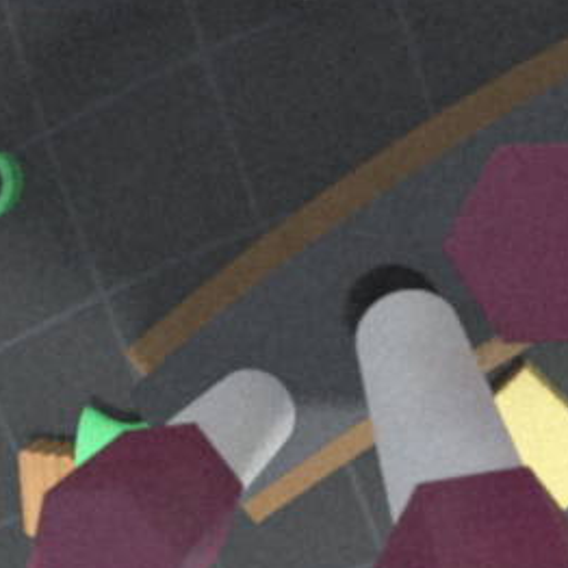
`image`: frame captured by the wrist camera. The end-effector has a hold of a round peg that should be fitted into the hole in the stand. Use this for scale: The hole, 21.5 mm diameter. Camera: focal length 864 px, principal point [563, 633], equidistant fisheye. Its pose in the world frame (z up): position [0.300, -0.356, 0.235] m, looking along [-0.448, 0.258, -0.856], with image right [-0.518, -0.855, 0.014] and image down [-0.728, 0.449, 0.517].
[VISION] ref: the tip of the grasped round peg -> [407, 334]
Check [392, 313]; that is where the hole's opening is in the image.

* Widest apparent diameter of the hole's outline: 98 px
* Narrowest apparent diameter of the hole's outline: 95 px
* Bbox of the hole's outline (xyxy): [344, 265, 442, 361]
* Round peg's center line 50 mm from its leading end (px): [451, 469]
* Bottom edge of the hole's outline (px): [395, 361]
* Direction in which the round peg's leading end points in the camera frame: [-0.28, -0.69, 0.67]
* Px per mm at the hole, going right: 4.6
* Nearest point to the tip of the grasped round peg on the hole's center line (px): [381, 325]
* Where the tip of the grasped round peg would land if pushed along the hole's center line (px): [417, 322]

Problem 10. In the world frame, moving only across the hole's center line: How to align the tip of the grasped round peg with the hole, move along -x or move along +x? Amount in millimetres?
+x, 4.5 mm

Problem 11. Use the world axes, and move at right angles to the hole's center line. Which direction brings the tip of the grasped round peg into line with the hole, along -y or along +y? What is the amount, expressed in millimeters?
+y, 3.4 mm

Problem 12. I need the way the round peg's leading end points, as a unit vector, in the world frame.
[0.35, 0.10, -0.93]

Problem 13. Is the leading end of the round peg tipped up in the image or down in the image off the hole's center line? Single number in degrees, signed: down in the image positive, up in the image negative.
-14

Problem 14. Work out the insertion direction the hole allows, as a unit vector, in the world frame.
[0.00, 0.00, -1.00]

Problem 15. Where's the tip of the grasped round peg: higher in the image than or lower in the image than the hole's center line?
Lower

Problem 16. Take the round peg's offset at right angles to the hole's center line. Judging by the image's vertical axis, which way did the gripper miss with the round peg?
Down

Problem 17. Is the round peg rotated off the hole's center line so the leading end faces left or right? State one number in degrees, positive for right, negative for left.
-16

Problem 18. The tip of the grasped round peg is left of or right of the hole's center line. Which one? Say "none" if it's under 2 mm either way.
Right

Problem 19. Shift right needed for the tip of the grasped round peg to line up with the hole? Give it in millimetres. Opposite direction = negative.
-5.2
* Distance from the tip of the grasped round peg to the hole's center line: 5.7 mm
